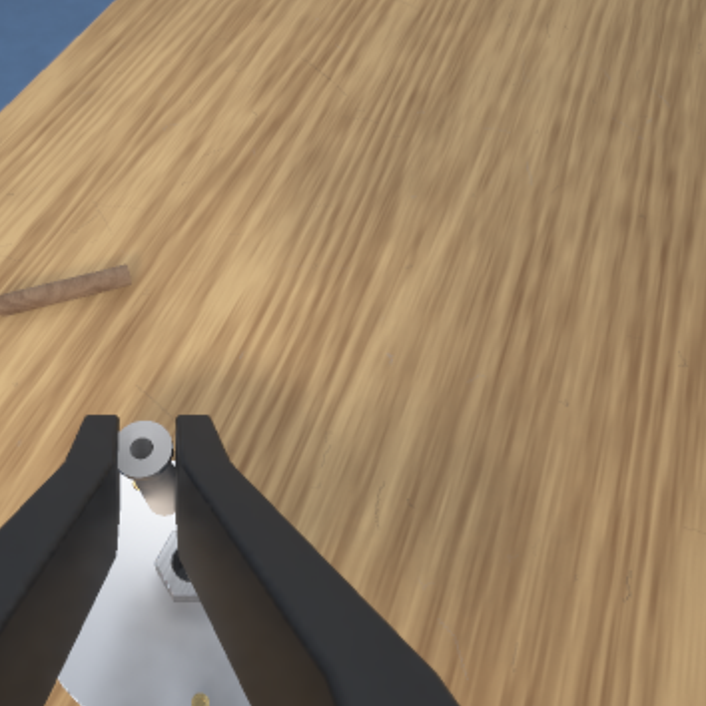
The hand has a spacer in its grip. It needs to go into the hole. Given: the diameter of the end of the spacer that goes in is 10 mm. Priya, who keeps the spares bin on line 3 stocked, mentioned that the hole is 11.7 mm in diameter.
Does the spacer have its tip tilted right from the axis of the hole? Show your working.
Tip at [165, 497]
20 mm back along its center line: [150, 465]
If it were straight, that would be at [162, 465]
The difference has a component of 12.3 px left
At about 4.35 px/mm, that's 12.3 / 4.35 = 2.8 mm
Its top leans asin(2.8 / 20) = 8° that way, so its tip points right
=> yes
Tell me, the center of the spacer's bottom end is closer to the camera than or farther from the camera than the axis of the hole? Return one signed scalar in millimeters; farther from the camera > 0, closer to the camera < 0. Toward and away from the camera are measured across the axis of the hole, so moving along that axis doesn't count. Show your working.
Tip at [165, 497], hole at [190, 561]
Gap along the axis ≈ 40.9 mm
Pushed straight in, it lands at [171, 545]
Its miss has a component of 17.8 px farther from the camera
Scale that way ≈ 3.23 px/mm
Offset = 17.8 / 3.23 = 5.5 mm
=> 5.5
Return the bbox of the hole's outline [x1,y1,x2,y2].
[172, 543, 209, 581]
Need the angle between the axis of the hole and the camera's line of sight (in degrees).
15
